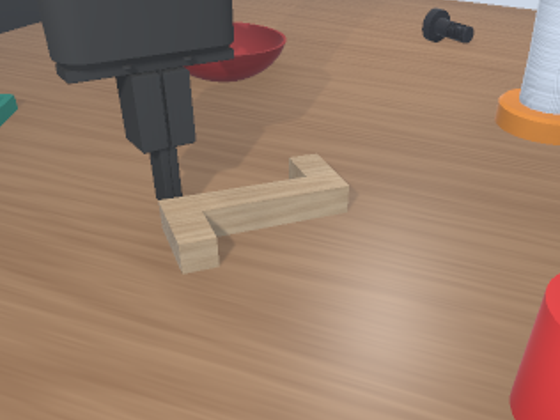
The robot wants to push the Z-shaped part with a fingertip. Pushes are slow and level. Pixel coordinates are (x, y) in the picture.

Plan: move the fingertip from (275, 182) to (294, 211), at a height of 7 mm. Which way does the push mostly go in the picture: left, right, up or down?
down

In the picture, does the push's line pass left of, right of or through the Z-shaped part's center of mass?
Right of it

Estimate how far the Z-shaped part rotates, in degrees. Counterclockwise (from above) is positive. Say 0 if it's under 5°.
-22
